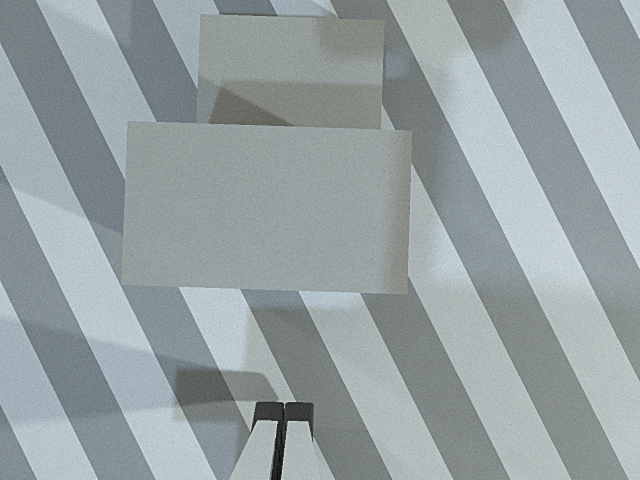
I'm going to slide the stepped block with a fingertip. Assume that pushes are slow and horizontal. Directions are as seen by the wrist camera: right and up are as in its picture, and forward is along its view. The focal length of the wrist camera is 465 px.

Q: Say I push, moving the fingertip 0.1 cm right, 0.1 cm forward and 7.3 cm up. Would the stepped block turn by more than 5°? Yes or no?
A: No

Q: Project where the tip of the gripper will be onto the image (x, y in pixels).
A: (288, 184)
